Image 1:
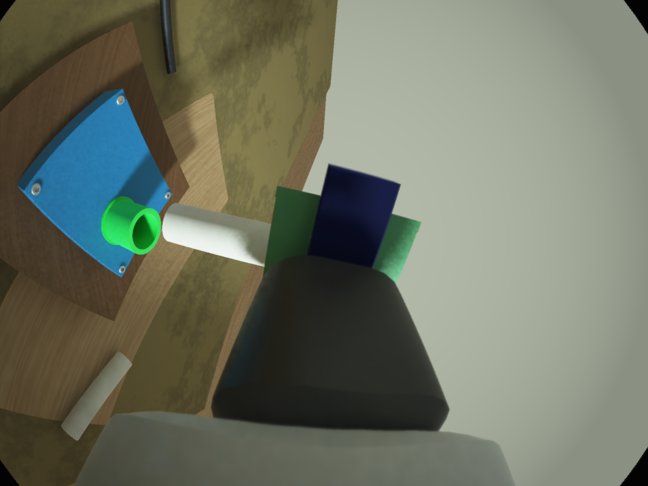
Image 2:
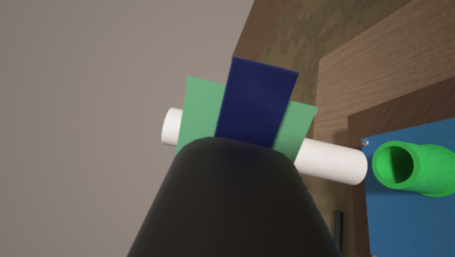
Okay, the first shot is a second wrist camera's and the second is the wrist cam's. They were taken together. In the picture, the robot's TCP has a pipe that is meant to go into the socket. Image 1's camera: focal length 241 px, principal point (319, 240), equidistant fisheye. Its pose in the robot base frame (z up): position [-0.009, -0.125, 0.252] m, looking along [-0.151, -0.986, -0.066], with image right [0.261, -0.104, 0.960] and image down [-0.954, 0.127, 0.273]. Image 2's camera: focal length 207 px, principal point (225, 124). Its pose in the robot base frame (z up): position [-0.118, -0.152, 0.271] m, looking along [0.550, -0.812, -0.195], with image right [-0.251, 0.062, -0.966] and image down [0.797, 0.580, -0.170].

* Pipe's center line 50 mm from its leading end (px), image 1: (248, 240)

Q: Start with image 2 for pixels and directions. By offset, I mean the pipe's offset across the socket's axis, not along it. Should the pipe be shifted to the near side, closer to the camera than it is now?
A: Yes

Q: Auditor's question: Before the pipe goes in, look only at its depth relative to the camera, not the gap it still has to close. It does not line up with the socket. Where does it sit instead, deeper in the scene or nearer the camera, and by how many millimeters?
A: Deeper in the scene, 9.9 mm
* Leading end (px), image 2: (353, 167)
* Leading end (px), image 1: (173, 222)
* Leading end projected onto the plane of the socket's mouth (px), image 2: (378, 170)
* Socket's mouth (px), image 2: (393, 164)

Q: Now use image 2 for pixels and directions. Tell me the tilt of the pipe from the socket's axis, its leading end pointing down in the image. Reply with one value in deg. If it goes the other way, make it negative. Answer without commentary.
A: 3.5

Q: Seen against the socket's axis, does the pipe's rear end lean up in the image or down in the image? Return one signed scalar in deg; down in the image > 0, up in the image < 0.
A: -3.5

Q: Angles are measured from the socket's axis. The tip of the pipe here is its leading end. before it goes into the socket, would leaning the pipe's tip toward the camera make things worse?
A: yes

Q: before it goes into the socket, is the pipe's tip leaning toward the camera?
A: yes
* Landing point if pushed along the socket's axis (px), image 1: (151, 214)
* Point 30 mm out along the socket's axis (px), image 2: (354, 157)
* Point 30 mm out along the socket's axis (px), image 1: (178, 244)
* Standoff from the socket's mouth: 20.1 mm
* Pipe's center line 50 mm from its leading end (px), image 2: (282, 151)
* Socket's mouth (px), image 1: (145, 231)
